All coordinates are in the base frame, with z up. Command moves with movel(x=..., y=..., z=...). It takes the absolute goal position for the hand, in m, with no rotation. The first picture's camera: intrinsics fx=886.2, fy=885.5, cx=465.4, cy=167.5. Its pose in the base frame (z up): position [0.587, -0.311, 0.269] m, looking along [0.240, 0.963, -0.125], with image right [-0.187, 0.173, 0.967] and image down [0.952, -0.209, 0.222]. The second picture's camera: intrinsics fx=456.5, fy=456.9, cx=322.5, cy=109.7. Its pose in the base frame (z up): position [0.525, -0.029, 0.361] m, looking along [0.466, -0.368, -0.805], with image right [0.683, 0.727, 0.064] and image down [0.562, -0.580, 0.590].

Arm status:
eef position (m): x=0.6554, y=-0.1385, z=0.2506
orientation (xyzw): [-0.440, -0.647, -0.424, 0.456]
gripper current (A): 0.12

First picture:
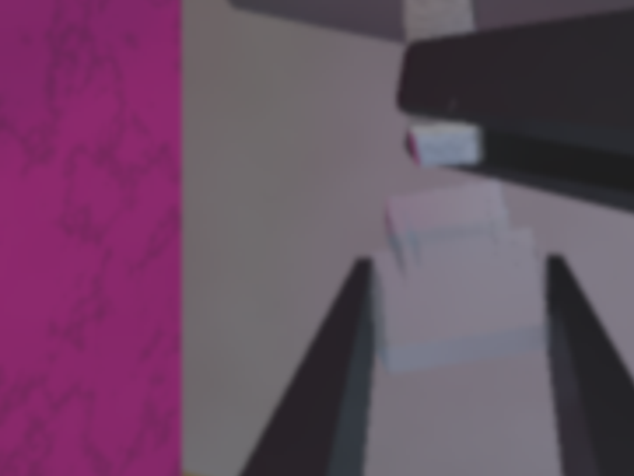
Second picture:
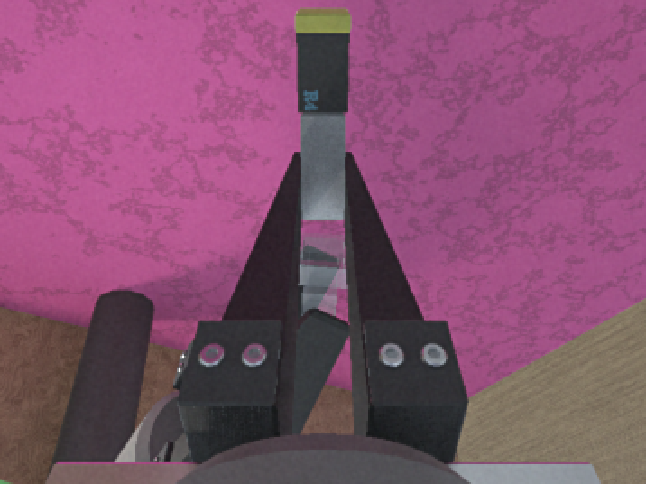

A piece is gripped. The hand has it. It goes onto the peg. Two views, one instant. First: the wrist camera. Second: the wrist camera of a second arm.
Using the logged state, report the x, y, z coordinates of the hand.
x=0.6554, y=-0.1385, z=0.2506

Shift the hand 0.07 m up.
movel(x=0.6554, y=-0.1385, z=0.3206)
